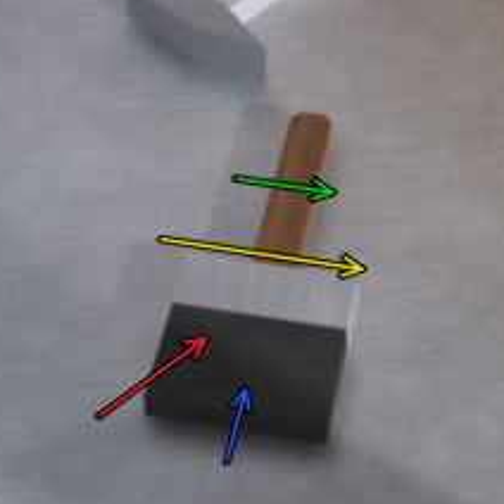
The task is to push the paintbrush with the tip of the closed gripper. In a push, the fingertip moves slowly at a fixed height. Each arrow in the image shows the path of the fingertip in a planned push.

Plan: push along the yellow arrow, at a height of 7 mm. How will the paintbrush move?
It slides, and turns clockwise by about 40° (seen from above).
